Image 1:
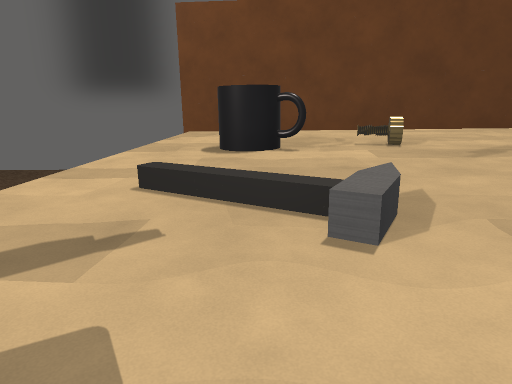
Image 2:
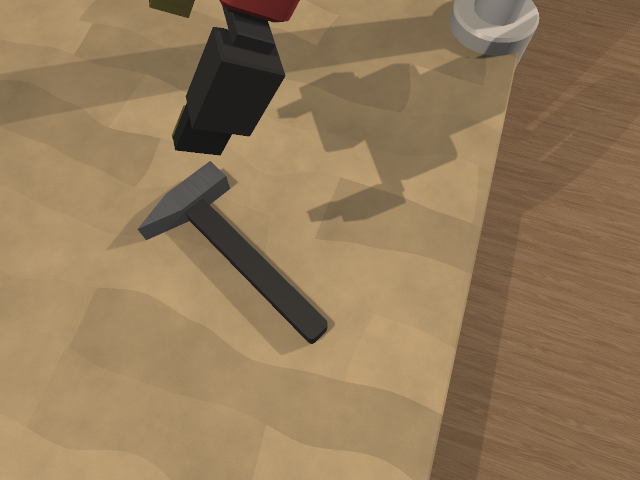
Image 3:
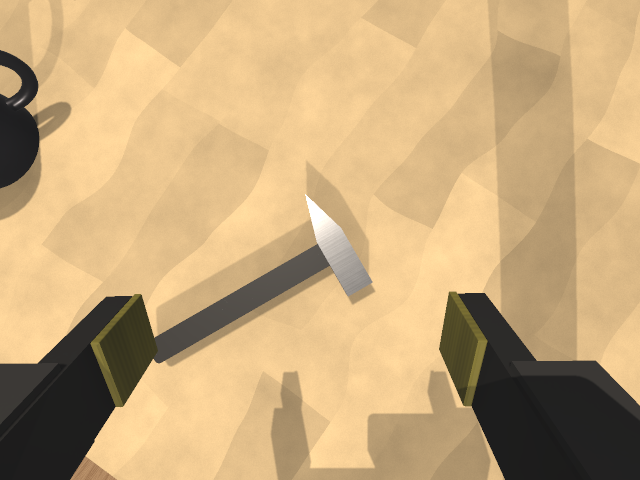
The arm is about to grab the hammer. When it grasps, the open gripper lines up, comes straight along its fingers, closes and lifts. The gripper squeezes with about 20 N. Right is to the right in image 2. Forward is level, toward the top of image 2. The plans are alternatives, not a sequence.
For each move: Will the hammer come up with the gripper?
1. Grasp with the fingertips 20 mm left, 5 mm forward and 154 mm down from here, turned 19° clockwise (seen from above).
Yes
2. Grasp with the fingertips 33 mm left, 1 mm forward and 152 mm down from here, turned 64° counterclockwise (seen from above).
No
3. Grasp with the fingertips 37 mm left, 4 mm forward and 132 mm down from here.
No
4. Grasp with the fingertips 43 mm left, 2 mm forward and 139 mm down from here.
No
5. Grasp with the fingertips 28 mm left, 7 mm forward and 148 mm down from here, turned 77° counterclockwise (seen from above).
No
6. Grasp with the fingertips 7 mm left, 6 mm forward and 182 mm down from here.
No
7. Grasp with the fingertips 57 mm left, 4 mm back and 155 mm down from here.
Yes
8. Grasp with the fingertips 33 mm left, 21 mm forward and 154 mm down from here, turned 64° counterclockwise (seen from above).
Yes
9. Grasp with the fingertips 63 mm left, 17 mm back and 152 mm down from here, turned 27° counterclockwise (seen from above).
Yes
